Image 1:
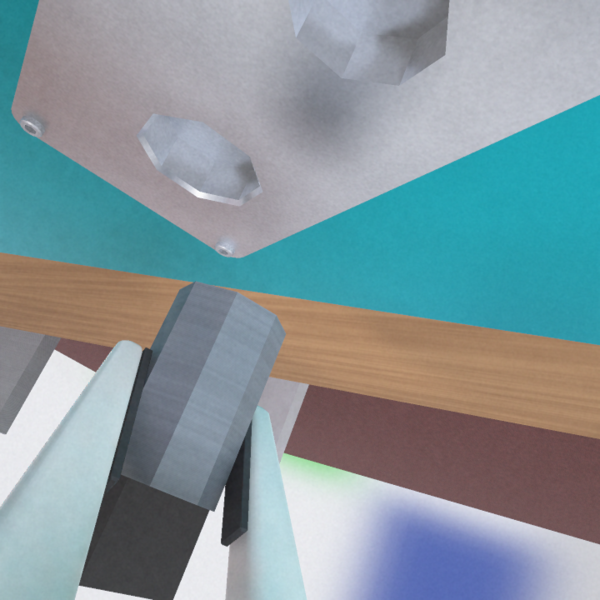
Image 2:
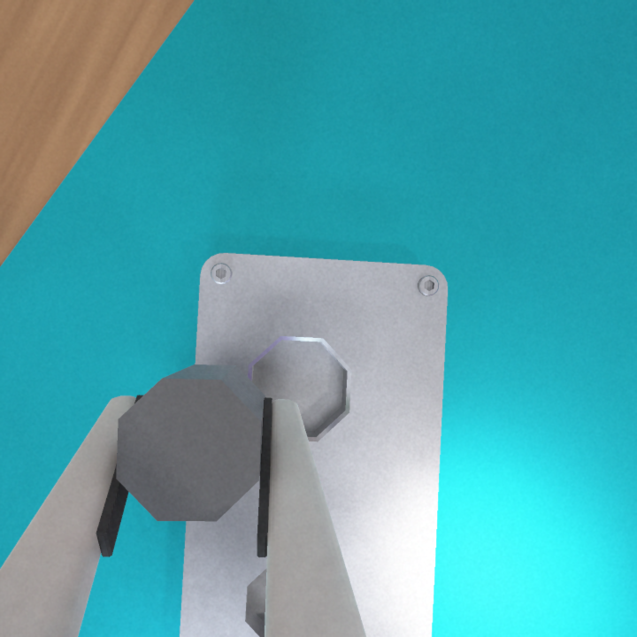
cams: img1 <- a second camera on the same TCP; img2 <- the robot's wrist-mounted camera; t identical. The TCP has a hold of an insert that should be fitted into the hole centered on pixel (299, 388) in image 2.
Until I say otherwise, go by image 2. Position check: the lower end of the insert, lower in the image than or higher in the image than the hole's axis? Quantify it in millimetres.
Lower, 3.0 mm
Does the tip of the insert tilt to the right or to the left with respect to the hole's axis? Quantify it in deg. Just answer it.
0 degrees
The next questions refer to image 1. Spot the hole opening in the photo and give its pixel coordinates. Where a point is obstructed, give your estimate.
[200, 163]
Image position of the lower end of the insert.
[233, 311]
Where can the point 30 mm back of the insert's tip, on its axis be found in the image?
[170, 451]
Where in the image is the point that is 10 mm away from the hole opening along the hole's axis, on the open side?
[180, 200]
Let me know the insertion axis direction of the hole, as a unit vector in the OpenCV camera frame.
[0.35, -0.86, 0.37]
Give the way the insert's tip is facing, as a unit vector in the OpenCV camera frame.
[0.35, -0.86, 0.37]
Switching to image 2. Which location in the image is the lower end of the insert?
[213, 415]
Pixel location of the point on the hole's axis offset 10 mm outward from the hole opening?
[300, 392]
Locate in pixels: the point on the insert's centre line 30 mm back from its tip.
[195, 441]
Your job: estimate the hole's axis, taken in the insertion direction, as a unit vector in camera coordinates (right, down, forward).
[-0.07, 0.02, 1.00]
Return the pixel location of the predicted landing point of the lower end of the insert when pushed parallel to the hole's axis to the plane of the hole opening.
[224, 400]
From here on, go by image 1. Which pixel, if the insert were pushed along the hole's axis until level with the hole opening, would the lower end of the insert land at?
[279, 208]
